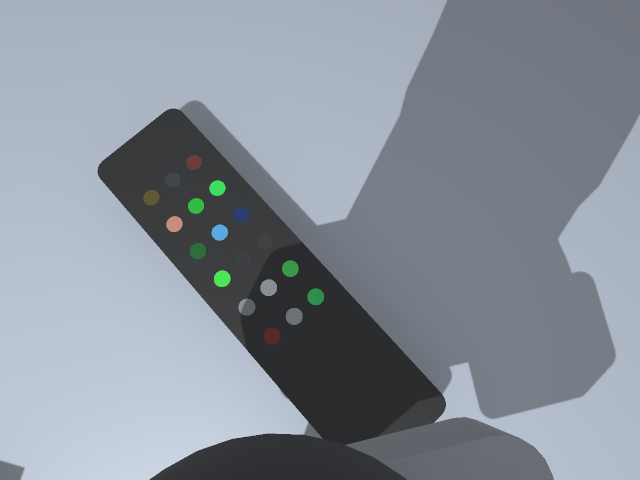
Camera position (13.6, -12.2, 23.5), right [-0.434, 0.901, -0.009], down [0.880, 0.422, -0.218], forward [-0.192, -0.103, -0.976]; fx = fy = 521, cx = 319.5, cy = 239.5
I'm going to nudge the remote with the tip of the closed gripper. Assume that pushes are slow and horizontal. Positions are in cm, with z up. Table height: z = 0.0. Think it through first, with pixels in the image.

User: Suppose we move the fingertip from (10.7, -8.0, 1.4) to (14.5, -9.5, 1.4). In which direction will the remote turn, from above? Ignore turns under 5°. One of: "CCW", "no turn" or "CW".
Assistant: Center of mass: (265, 283)
Path: (445, 336) to (373, 406)
Looking along the push, its line passes 6.8 cm left of the center of mass.
Pushing on the left turns it clockwise.
Answer: CW
